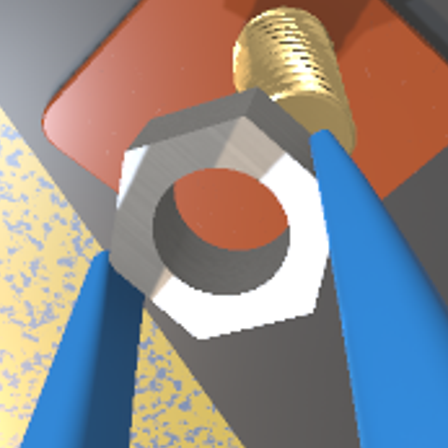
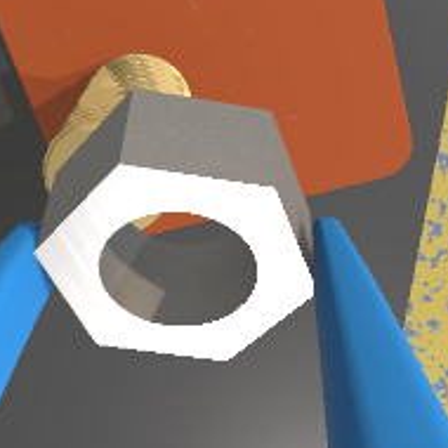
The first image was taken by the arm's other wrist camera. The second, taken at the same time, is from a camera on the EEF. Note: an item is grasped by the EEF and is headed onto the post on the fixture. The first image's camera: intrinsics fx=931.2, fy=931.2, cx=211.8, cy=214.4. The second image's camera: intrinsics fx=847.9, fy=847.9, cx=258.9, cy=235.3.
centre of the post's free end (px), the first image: (296, 144)
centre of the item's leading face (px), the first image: (235, 193)
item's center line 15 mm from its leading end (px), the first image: (224, 222)
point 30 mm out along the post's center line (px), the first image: (309, 231)
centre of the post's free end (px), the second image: (107, 180)
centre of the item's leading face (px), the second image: (185, 191)
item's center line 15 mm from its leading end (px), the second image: (180, 249)
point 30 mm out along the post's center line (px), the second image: (73, 260)
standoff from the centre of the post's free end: 5.4 mm
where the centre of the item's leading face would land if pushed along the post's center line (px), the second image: (188, 179)
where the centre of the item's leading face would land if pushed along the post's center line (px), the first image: (235, 178)
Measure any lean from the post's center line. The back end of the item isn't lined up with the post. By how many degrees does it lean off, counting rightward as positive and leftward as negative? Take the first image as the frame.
-7°
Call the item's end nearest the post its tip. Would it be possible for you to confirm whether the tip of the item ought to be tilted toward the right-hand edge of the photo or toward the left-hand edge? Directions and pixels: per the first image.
It ought to be tilted toward the left-hand edge.
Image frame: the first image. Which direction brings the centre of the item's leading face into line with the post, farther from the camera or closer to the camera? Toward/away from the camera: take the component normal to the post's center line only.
closer
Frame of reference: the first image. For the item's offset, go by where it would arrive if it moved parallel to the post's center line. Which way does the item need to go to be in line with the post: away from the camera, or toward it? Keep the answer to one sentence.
It needs to go toward the camera.
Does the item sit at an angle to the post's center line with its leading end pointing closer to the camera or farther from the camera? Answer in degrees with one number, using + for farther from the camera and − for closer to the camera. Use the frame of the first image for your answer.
12
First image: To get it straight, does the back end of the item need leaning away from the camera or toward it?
Away from the camera
